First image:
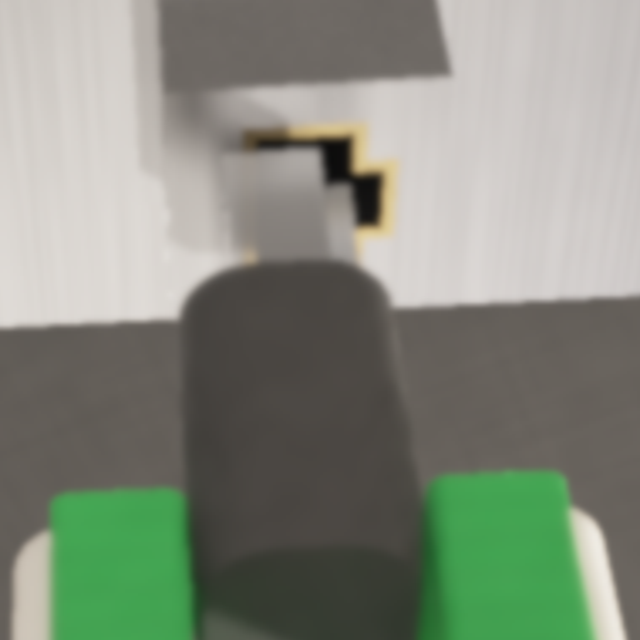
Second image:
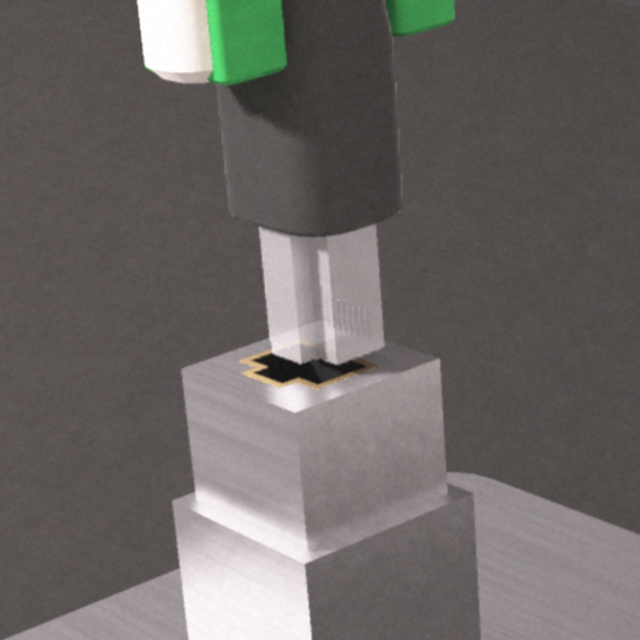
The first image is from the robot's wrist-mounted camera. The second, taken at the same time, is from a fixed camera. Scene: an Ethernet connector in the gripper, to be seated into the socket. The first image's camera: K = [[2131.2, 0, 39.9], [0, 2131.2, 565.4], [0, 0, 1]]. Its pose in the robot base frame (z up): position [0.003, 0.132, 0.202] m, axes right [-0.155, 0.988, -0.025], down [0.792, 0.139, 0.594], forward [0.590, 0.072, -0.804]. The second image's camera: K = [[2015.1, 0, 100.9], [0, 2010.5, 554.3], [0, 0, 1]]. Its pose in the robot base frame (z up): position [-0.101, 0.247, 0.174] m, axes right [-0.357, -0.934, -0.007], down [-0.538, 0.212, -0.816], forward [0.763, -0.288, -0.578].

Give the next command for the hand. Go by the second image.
Move the Ethernet connector 2 mm left and 1 mm toward the camera. Then push it straight in.
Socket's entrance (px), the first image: [304, 203]
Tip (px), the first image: [269, 215]
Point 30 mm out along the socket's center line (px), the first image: [339, 511]
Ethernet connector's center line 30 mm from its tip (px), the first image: [300, 526]
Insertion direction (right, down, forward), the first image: [0.01, -0.75, 0.66]
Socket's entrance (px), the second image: [308, 363]
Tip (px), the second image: [326, 346]
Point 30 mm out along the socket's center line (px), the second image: [284, 90]
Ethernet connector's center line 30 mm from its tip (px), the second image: [304, 72]
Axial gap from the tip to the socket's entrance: 1 mm
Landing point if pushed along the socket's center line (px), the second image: [327, 357]
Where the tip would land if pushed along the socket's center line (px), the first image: [268, 203]
